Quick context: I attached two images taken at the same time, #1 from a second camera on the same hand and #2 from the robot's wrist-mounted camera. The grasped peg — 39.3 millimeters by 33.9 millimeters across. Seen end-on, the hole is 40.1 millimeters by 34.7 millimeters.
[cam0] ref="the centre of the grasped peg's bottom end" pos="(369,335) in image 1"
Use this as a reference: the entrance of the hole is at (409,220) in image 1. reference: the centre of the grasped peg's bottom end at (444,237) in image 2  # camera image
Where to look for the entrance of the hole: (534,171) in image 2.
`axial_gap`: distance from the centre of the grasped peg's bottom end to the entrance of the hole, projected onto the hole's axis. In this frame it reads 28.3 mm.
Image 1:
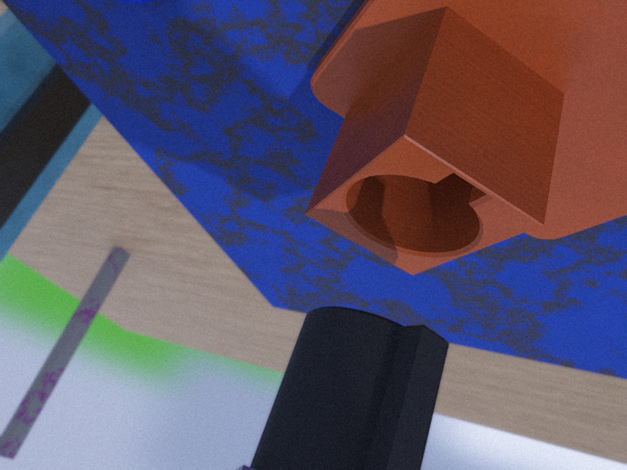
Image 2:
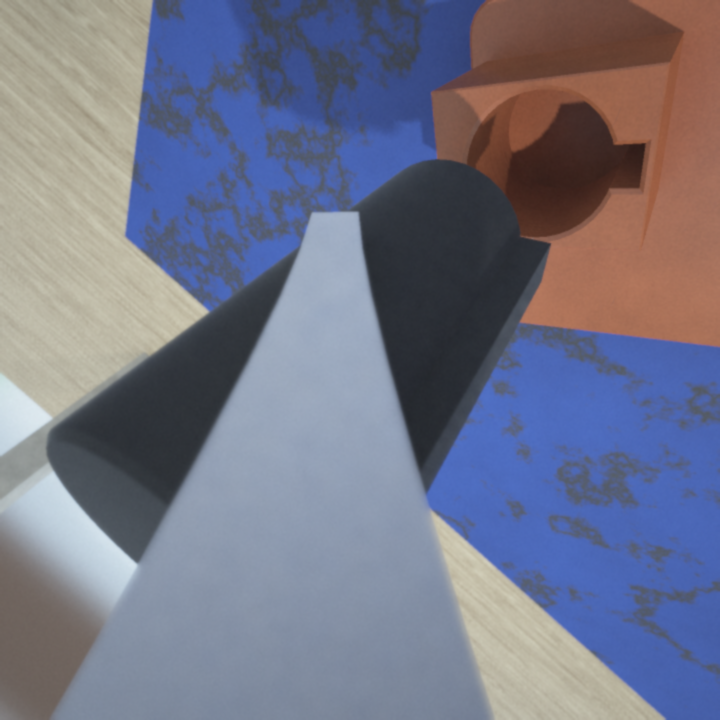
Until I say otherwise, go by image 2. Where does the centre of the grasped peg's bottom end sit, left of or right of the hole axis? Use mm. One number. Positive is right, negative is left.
-10.5

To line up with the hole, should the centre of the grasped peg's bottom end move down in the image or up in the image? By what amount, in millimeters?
up, 7.3 mm

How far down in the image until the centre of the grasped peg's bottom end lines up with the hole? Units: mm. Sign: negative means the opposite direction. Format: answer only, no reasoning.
-7.3

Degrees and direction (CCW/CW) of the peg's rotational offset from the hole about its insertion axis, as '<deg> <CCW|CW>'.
11 CW

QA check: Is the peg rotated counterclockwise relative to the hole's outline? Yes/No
No
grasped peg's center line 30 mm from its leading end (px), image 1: (332,456)
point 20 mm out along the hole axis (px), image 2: (509,201)
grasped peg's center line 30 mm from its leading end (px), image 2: (380,306)
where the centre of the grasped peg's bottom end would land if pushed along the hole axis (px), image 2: (486,191)
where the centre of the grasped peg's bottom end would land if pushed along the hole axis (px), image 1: (398,241)

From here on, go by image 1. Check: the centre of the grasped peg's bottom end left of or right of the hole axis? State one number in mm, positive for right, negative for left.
-1.1

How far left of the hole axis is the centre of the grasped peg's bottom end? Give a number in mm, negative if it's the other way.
1.1
